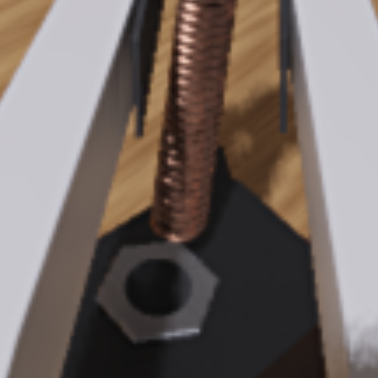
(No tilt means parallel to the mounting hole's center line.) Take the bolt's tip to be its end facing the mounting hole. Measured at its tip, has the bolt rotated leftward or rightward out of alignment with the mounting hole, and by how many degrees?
Rightward, 2°

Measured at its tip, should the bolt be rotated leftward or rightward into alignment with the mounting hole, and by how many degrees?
Leftward, 2°

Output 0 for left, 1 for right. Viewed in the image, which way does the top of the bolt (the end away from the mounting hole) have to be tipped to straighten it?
1

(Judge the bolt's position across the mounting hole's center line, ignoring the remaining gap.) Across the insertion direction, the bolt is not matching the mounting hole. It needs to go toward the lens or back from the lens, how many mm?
Toward the lens, 6.5 mm.

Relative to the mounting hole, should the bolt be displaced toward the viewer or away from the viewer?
Toward the viewer

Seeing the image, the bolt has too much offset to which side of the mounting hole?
The right
